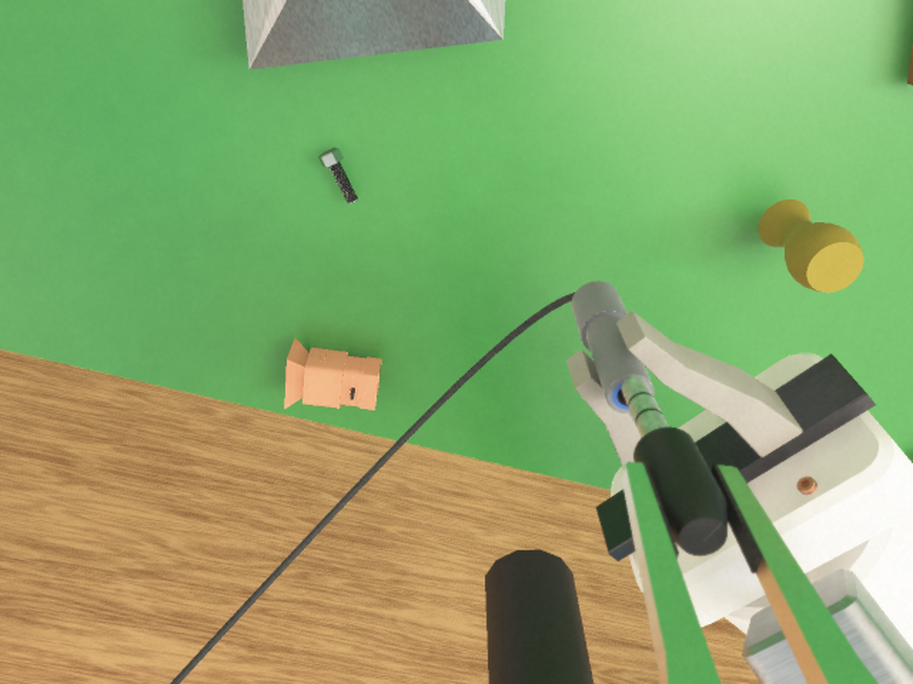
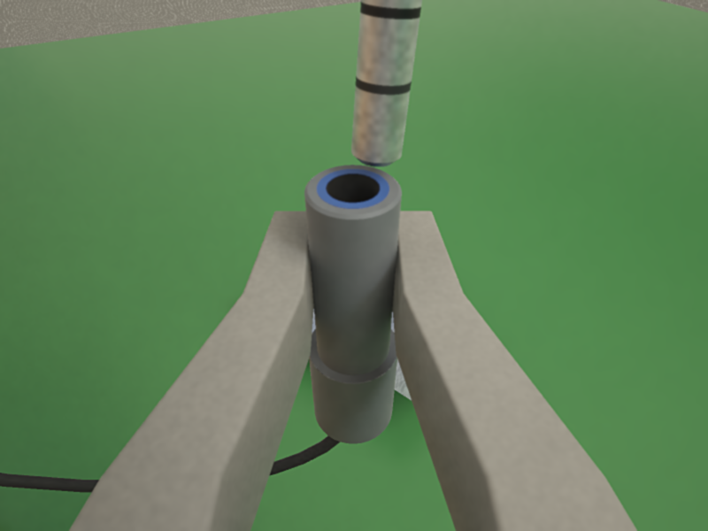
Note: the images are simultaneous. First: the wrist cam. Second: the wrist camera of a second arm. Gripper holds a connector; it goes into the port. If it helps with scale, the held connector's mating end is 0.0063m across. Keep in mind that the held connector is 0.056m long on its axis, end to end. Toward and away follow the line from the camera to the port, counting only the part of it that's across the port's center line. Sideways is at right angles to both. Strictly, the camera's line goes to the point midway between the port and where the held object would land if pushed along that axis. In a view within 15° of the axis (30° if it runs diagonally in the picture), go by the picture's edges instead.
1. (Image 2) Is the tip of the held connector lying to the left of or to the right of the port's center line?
Right
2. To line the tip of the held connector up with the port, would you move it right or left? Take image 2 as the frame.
Left
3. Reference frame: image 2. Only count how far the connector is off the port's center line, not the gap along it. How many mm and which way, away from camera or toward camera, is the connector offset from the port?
3.3 mm away from the camera.
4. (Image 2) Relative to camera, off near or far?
Far
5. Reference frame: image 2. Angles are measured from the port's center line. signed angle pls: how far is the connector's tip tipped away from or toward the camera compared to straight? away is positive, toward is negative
-6°
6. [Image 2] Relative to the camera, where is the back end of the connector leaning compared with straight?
Away from the camera
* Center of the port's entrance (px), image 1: (630, 395)
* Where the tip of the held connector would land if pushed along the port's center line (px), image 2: (375, 174)
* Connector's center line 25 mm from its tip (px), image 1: (658, 440)
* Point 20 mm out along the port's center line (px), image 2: (352, 11)
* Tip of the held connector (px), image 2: (375, 159)
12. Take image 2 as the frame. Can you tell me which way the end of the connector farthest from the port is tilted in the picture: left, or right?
Right
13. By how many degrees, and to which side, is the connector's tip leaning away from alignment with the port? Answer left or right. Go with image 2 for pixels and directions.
4 degrees, left
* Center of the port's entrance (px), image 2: (353, 187)
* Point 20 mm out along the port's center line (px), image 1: (649, 445)
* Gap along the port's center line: 2.1 mm
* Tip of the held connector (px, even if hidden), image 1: (633, 385)
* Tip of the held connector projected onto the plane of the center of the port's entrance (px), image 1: (631, 381)
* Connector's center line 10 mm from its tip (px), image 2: (383, 77)
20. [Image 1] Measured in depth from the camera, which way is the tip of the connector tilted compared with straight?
Away from the camera
